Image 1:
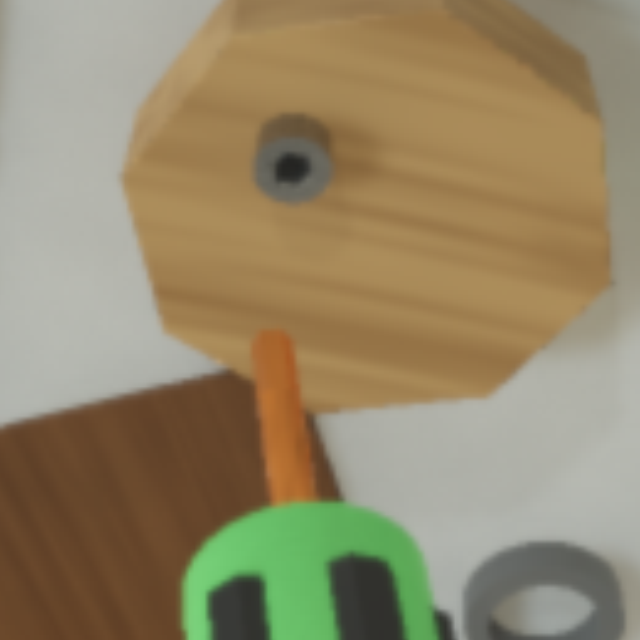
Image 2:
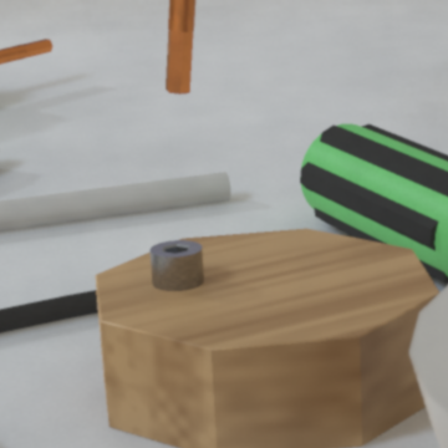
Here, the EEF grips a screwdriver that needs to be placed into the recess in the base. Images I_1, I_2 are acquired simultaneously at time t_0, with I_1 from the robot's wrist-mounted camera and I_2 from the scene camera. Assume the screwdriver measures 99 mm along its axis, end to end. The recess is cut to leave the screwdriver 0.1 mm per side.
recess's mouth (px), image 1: (292, 170)
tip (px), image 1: (271, 342)
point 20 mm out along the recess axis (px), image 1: (286, 263)
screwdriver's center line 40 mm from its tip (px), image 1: (311, 629)
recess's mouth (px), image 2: (176, 248)
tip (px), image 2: (177, 92)
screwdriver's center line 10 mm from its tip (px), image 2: (181, 29)
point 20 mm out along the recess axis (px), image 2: (168, 133)
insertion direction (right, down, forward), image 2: [0.04, 0.92, 0.38]
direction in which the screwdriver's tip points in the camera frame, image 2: [-0.07, 0.94, 0.33]
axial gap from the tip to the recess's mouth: 28 mm
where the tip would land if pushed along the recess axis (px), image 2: (187, 256)
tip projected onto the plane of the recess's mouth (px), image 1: (281, 204)
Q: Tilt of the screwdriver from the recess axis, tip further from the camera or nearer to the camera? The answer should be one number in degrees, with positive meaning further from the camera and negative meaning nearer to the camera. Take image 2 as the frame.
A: -3
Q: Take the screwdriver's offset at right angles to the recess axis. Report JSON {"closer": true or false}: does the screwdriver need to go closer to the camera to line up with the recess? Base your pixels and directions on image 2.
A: {"closer": false}
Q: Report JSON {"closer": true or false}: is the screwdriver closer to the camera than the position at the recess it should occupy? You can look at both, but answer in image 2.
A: {"closer": true}
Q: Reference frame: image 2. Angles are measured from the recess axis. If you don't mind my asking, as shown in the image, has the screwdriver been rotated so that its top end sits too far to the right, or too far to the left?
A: Its top end sits 7° too far to the right.
